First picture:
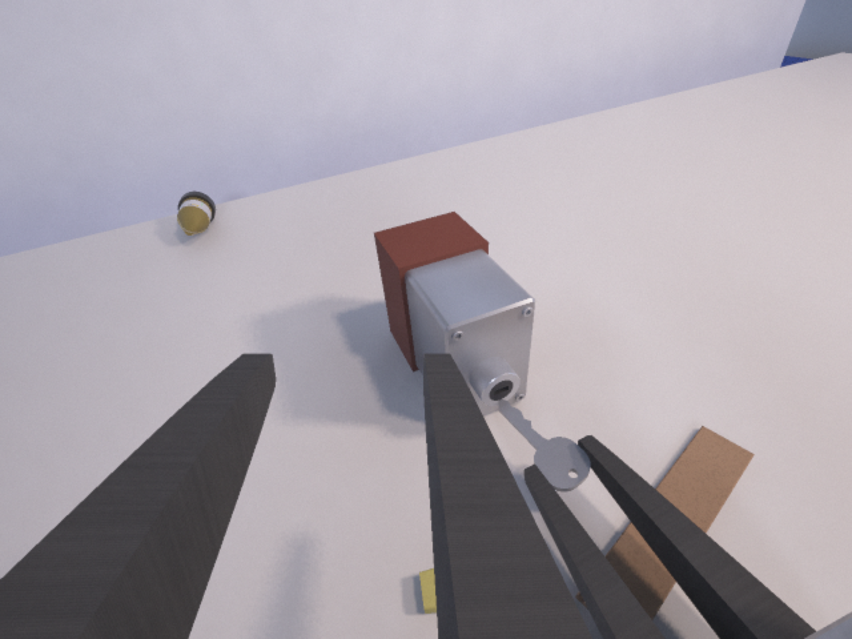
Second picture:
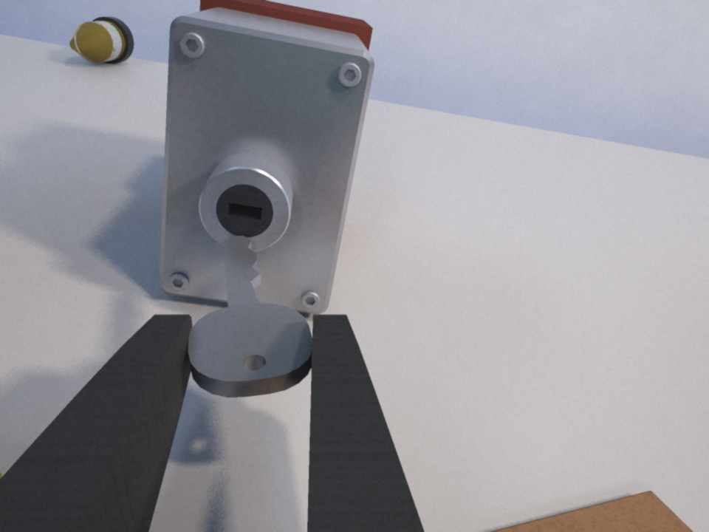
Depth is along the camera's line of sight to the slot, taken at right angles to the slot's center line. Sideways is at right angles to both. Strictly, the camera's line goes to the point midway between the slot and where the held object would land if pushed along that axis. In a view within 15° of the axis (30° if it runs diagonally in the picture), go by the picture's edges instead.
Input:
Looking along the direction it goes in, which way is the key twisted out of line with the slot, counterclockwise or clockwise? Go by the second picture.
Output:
It's twisted 8.8° counterclockwise out of line.

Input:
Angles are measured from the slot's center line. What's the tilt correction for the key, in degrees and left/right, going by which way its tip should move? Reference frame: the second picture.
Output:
11.1° right

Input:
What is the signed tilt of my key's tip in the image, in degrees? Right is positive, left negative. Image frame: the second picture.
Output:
-11.1°

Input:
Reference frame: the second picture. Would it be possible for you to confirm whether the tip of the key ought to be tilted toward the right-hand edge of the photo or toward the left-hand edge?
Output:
It ought to be tilted toward the right-hand edge.

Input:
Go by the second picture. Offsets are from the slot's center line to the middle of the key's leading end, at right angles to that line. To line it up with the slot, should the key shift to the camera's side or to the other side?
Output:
the camera's side

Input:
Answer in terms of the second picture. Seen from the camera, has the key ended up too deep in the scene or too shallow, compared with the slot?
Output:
Too deep
